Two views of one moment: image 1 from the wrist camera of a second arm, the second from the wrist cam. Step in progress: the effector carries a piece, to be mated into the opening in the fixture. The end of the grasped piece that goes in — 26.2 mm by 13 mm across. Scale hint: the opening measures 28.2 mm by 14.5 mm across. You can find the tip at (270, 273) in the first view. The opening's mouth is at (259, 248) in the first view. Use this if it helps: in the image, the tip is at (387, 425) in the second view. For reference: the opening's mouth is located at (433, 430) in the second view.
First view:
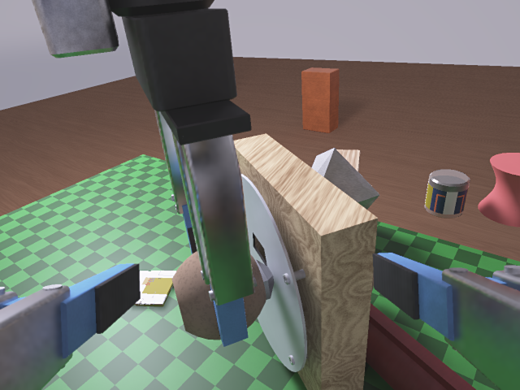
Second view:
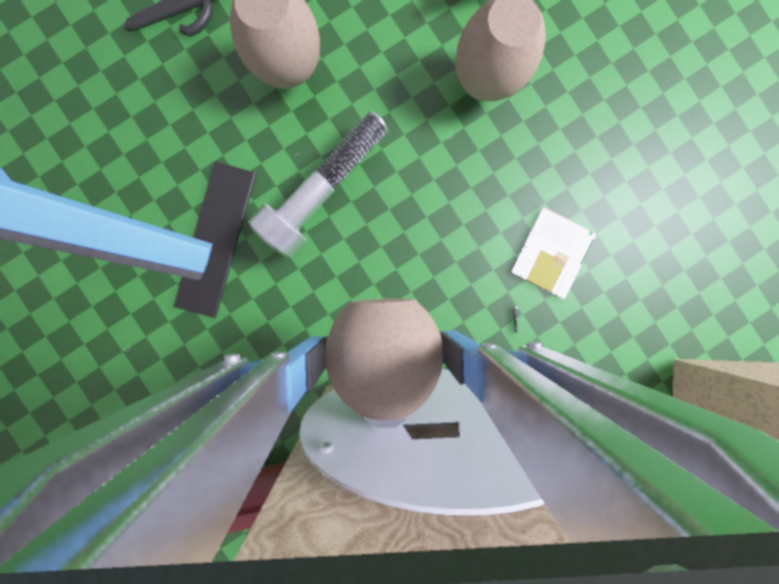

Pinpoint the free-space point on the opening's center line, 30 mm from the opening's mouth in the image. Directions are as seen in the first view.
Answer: (217, 261)
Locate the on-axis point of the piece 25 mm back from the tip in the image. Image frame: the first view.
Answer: (233, 286)
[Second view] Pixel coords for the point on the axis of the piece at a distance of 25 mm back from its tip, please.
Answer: (385, 373)
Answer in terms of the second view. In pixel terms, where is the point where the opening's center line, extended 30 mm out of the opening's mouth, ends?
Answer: (430, 365)
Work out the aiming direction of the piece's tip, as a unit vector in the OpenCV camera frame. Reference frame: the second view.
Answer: [0.04, 1.00, 0.00]
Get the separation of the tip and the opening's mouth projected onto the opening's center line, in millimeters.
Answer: 0.9
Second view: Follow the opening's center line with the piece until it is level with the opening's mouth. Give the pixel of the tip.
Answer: (387, 426)
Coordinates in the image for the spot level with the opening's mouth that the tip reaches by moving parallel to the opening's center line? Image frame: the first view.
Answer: (271, 273)
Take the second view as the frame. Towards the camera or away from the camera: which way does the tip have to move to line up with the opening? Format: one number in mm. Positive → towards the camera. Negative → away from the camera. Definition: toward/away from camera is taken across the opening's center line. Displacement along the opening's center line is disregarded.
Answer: 3.8
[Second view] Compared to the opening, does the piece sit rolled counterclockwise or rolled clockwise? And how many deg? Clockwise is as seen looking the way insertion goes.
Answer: 5° clockwise
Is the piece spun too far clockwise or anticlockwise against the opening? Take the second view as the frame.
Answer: clockwise
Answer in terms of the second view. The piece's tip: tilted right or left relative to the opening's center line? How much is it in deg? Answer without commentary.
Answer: 0°
